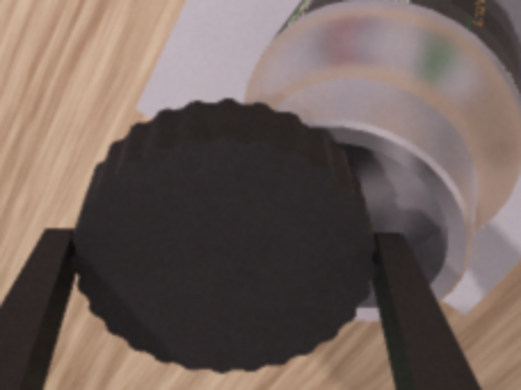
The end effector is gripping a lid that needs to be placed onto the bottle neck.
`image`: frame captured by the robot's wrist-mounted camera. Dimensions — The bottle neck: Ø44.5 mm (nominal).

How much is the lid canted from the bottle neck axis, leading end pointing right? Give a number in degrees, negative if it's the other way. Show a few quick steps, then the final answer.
Leading end at (225, 220)
10 mm back along its center line: (224, 259)
If it were straight, that would be at (204, 256)
The difference has a component of 18.6 px right
At about 6.01 px/mm, that's 18.6 / 6.01 = 3.1 mm
Its rear end leans asin(3.1 / 10) = 18° that way, so its leading end points left
=> -18
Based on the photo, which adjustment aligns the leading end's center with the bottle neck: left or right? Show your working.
Leading end at (225, 220), bottle neck at (344, 229)
Gap along the axis ≈ 8.2 mm
Pushed straight on, it lands at (240, 194)
Its miss has a component of 109.0 px left
Scale that way ≈ 5.46 px/mm
Offset = 109.0 / 5.46 = 20.0 mm
=> Right
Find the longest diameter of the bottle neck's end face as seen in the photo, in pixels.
240 px
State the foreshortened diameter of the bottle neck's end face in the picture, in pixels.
184 px
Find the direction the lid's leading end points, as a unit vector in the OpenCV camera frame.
[0.01, -0.45, 0.90]
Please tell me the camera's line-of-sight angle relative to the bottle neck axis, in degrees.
39°
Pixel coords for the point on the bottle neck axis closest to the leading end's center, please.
(334, 257)
